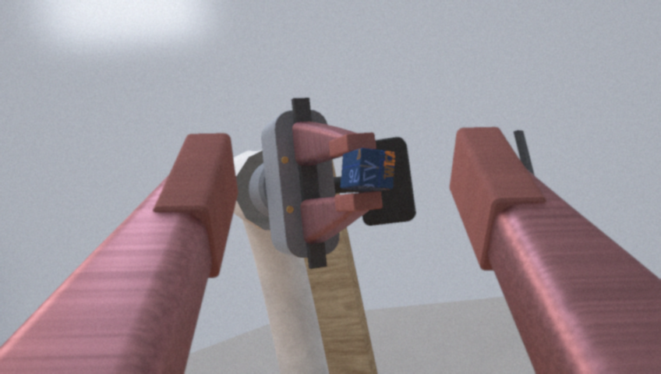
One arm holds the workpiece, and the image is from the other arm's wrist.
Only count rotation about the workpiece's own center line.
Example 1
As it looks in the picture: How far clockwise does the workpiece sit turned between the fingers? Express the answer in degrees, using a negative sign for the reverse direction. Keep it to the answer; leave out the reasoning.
11
